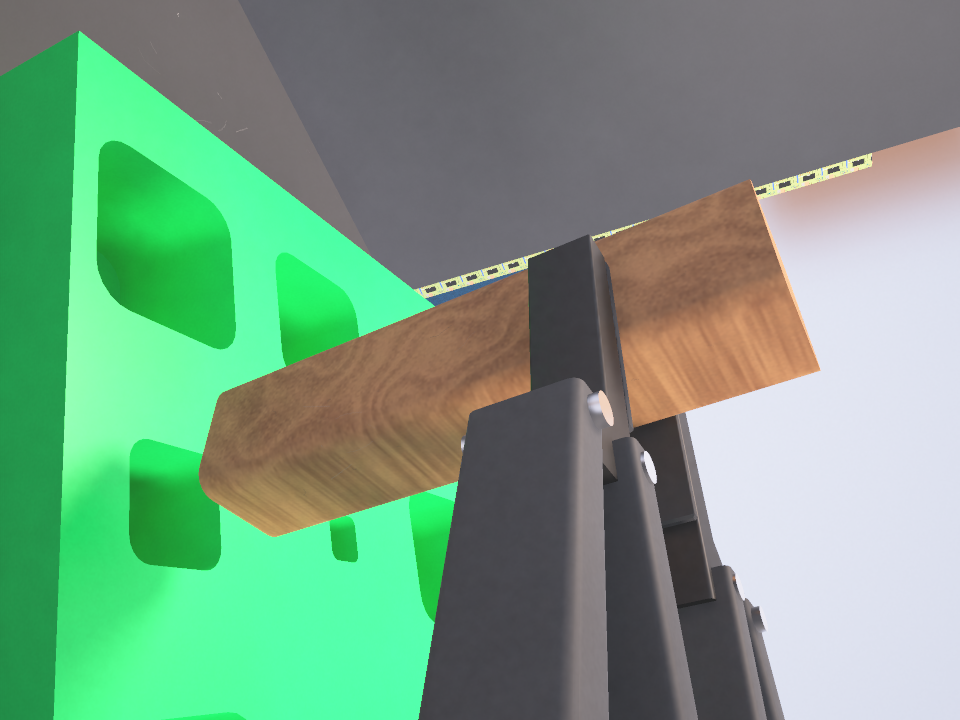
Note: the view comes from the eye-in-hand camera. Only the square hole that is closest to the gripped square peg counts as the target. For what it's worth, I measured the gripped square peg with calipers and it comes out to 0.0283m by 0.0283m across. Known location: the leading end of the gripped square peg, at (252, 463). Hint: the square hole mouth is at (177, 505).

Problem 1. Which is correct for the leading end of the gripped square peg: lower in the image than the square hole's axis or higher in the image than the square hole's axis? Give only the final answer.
Higher

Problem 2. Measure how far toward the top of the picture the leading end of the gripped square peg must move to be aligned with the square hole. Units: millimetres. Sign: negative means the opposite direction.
-4.1

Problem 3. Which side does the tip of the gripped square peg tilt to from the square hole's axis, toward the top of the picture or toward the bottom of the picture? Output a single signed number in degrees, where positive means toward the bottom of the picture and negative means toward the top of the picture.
1

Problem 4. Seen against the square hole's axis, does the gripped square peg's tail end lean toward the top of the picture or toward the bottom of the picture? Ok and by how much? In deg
Up, 1°

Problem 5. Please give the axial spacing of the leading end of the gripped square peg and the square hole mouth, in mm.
25.5 mm

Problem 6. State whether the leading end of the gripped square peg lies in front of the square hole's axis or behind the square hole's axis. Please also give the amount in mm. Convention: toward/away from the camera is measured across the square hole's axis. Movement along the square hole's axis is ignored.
In front, 2.3 mm

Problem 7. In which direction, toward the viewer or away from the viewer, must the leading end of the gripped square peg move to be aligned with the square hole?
Away

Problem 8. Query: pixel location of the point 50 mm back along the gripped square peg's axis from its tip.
(436, 398)

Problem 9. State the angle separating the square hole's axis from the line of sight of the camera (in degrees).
49°

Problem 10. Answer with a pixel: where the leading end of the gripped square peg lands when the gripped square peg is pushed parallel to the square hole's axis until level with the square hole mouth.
(166, 491)

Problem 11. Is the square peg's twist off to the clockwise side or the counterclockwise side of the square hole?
clockwise

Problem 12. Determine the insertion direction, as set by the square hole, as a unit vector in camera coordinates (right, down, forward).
[-0.90, 0.30, 0.32]

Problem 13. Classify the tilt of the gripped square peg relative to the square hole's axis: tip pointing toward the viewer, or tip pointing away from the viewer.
Away

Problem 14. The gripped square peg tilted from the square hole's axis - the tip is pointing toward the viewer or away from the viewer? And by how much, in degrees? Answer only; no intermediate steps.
Away, 4°

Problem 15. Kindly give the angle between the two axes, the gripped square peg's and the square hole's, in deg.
4°

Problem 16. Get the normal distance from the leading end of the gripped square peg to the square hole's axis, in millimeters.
4.7 mm
